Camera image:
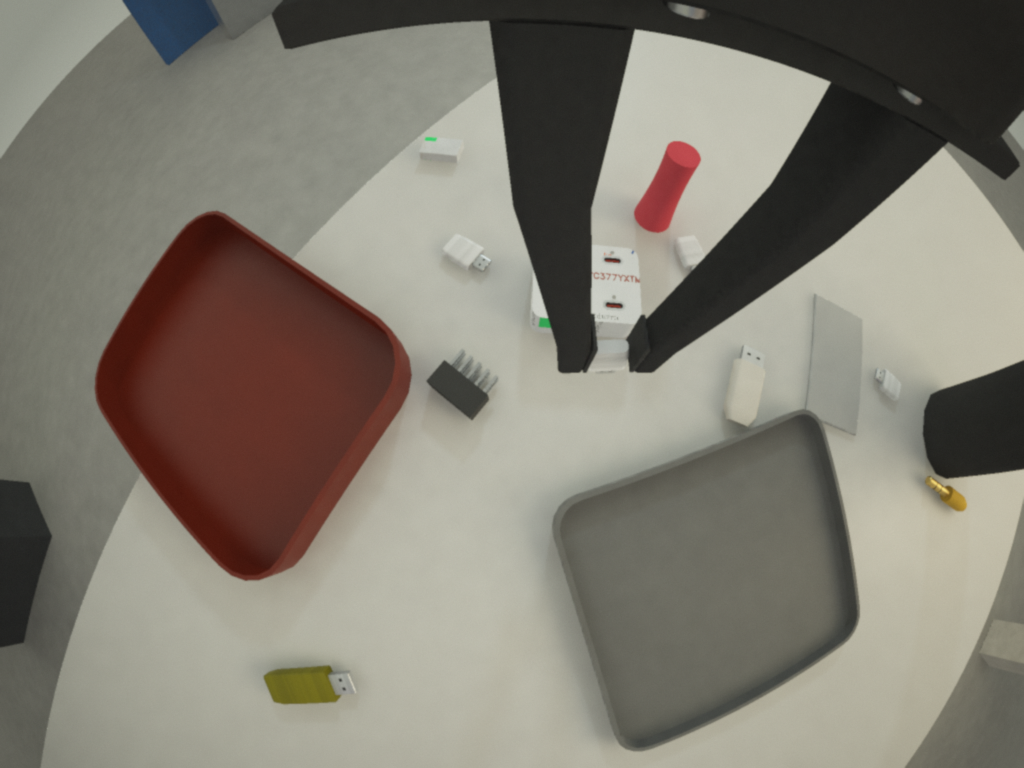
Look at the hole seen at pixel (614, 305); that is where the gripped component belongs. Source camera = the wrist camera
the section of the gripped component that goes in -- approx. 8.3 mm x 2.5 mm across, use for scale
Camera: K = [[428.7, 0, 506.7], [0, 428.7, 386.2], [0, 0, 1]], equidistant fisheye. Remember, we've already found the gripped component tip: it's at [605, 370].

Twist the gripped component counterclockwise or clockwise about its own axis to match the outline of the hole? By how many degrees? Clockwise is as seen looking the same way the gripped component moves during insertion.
clockwise, 4 deg
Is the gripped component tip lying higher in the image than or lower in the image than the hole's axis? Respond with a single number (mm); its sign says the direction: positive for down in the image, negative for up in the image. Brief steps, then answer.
Tip at [605, 370], hole at [614, 305]
Gap along the axis ≈ 20.9 mm
Pushed straight in, it lands at [594, 382]
Its miss has a component of 77.9 px down in the image
Scale that way ≈ 2.13 px/mm
Offset = 77.9 / 2.13 = 36.6 mm
Answer: 36.6
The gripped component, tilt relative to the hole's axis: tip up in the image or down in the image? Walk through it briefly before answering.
Tip at [605, 370]
20 mm back along its center line: [607, 351]
If it were straight, that would be at [617, 356]
The difference has a component of 4.6 px up in the image
At about 2.8 px/mm, that's 4.6 / 2.8 = 1.6 mm
Its tail end leans asin(1.6 / 20) = 5° that way, so its tip points down in the image
Answer: down
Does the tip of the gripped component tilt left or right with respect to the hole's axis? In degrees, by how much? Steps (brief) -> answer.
Tip at [605, 370]
20 mm back along its center line: [607, 351]
If it were straight, that would be at [617, 356]
The difference has a component of 8.8 px left
At about 2.8 px/mm, that's 8.8 / 2.8 = 3.1 mm
Its tail end leans asin(3.1 / 20) = 9° that way, so its tip points right
Answer: right, 9 deg
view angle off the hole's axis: 27 deg
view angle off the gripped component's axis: 19 deg
